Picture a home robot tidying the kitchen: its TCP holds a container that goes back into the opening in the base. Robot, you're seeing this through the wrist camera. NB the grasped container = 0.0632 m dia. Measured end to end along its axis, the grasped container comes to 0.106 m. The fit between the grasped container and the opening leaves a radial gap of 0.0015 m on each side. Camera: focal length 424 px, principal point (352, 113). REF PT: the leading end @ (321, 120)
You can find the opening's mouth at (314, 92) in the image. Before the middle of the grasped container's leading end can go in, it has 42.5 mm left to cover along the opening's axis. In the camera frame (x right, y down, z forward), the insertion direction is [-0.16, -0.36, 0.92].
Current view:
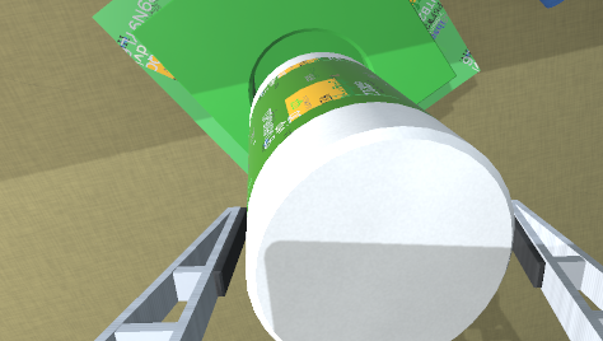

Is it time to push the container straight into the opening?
Not yet. Swing the container's tail end 4 deg left and 4 deg away from the camera, pivoting on its leading end. Then push it straight in.

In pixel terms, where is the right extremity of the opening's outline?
(372, 79)

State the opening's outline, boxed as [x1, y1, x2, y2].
[252, 32, 373, 147]

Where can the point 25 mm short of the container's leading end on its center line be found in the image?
(330, 139)

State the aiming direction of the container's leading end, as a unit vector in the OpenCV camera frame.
[-0.22, -0.29, 0.93]

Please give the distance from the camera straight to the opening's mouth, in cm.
23.3 cm

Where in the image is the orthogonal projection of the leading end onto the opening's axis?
(321, 122)

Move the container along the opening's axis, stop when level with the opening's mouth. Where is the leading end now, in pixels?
(314, 91)

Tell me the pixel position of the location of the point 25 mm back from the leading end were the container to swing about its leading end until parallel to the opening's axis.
(326, 144)
